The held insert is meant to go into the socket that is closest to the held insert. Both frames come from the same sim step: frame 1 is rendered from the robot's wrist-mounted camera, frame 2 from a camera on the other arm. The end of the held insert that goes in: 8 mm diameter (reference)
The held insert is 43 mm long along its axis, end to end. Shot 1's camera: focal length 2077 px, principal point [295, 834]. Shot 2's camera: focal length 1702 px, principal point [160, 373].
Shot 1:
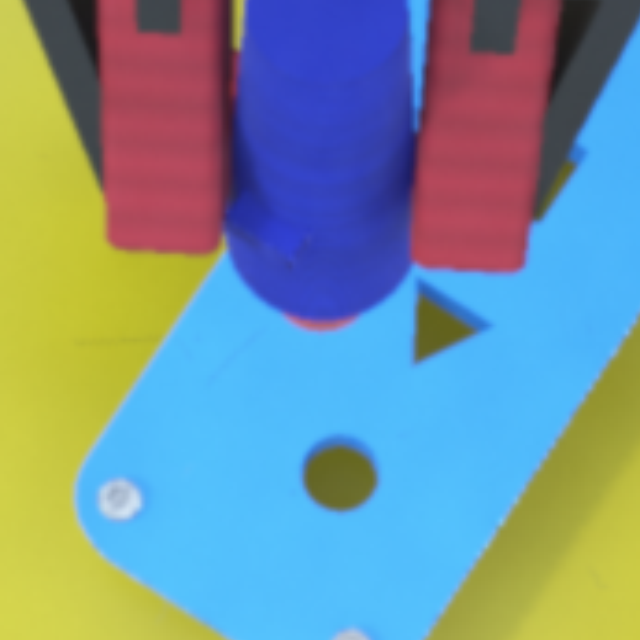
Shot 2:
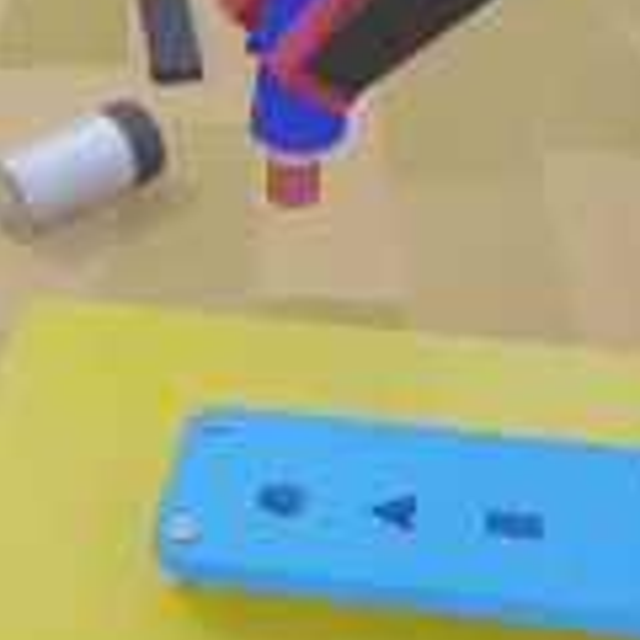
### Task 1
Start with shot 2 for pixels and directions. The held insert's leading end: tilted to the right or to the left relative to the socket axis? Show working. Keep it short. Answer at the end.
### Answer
Leading end at [292, 194]
10 mm back along its center line: [296, 135]
If it were straight, that would be at [293, 136]
The difference has a component of 3.2 px to the right
At about 6.96 px/mm, that's 3.2 / 6.96 = 0.5 mm
Its tail end leans asin(0.5 / 10) = 3° that way, so its leading end points to the left
Final answer: left
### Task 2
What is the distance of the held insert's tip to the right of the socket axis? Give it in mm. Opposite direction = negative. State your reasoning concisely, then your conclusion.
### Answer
Leading end at [292, 194], socket at [283, 499]
Gap along the axis ≈ 59.1 mm
Pushed straight in, it lands at [286, 489]
Its miss has a component of 3.1 px to the right
Scale that way ≈ 5.94 px/mm
Offset = 3.1 / 5.94 = 0.5 mm
Final answer: +0.5
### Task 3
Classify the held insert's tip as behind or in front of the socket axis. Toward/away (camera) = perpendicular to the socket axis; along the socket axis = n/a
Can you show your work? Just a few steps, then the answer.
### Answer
Shot 2: leading end at [292, 194], socket at [283, 499]
Shot 1: leading end at [322, 283], socket at [340, 473]
Let g be the gap along the axis, d the offset away from shot 2's camera, and s the offset to the right in shot 2
s ≈ 0.5 mm
In shot 2 it looks 44.9 mm out along the axis: 0.73 g + 0.68 d = 44.9
In shot 1 it looks -2.1 mm across the axis (right is positive): -0.92 d + 0.4 s = -2.1
Solving: g = 59.2 mm, d = 2.5 mm
Final answer: behind
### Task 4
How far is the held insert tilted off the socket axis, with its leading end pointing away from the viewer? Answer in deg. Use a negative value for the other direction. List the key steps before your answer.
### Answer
Leading end at [292, 194]
10 mm back along its center line: [296, 135]
If it were straight, that would be at [293, 136]
The difference has a component of 0.6 px away from the viewer
At about 3.59 px/mm, that's 0.6 / 3.59 = 0.2 mm
Its tail end leans asin(0.2 / 10) = 1° that way, so its leading end points toward the viewer
Final answer: -1
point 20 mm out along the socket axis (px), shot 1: [342, 427]
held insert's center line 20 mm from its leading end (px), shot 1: [323, 174]
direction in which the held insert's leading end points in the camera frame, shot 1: [0.01, 0.09, 1.00]
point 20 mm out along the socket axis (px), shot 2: [285, 408]
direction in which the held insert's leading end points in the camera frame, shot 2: [-0.02, 0.79, 0.61]
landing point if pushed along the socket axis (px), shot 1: [321, 458]
